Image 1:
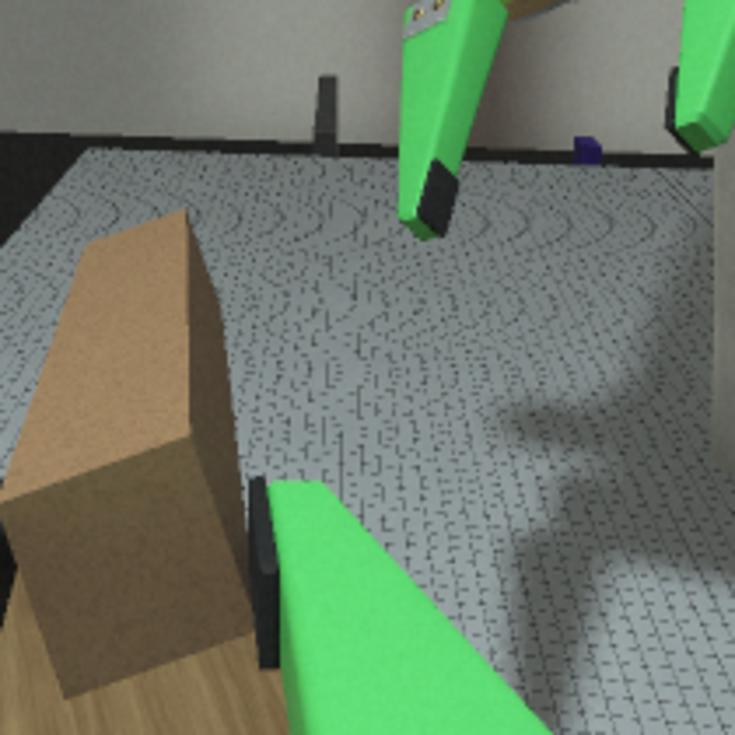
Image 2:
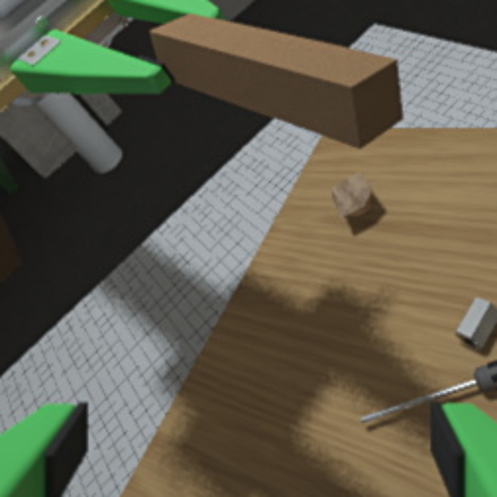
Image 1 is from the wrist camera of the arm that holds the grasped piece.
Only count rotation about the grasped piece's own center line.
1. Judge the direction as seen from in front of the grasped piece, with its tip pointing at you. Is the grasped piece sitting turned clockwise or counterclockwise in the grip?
Clockwise

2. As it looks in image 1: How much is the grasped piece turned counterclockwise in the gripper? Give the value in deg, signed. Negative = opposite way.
20

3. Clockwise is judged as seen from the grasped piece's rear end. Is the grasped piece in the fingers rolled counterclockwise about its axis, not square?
Yes

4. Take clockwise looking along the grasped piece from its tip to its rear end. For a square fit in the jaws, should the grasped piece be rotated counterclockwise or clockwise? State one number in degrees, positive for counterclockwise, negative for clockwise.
20
